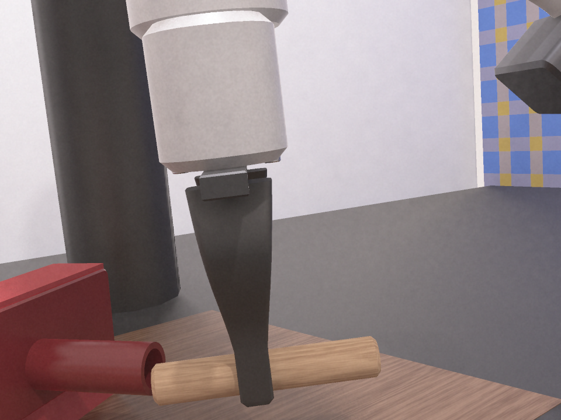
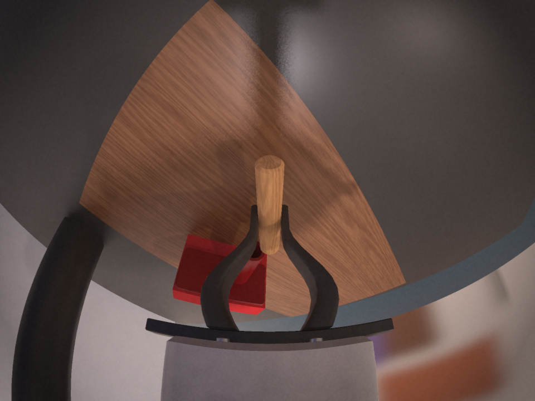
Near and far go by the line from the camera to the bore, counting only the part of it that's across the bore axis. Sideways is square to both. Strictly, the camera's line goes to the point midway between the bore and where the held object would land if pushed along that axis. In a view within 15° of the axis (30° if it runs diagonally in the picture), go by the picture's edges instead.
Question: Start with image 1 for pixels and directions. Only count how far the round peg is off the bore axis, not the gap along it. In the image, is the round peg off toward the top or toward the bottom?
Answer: Bottom
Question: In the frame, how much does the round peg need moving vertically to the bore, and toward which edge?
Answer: 5.2 mm, toward the top edge
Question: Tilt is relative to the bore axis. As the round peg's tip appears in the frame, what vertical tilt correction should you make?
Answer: Tip tilted up
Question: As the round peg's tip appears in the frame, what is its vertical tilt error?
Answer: Tip tilted down
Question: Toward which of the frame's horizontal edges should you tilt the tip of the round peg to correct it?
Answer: Toward the top edge
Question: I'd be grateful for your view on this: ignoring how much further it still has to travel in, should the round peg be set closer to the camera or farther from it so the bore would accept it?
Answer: farther
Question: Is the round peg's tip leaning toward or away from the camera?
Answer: It's leaning toward the camera.
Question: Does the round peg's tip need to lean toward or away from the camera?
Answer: It needs to lean away from the camera.
